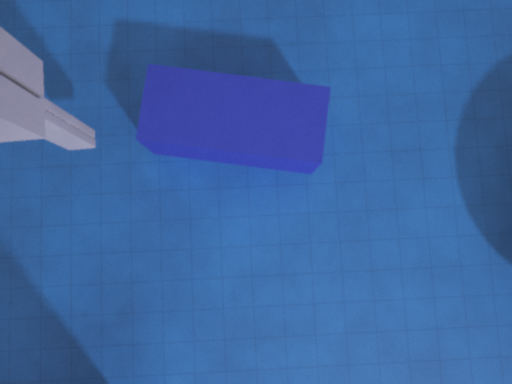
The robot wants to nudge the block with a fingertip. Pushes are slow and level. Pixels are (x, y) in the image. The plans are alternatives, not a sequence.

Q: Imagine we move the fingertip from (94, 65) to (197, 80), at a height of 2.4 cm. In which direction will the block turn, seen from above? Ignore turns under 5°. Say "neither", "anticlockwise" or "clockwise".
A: clockwise

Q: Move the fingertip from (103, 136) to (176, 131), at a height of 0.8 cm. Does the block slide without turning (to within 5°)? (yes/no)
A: yes

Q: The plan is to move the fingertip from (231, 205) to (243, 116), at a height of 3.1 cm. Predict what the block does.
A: It slides, and turns counterclockwise by about 15° (seen from above).

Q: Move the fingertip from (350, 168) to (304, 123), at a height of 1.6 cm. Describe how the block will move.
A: It slides, and turns counterclockwise by about 10° (seen from above).

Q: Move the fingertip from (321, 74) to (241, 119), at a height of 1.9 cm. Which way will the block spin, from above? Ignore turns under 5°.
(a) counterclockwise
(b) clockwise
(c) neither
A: b

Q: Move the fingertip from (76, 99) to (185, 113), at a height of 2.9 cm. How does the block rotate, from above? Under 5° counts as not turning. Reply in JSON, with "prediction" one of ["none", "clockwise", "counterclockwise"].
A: {"prediction": "none"}

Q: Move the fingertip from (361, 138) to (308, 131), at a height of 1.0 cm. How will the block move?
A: It slides along with almost no turn.

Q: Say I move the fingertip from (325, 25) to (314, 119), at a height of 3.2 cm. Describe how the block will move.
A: It slides, and turns clockwise by about 20° (seen from above).

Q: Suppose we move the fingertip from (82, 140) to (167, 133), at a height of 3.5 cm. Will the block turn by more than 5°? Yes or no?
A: No
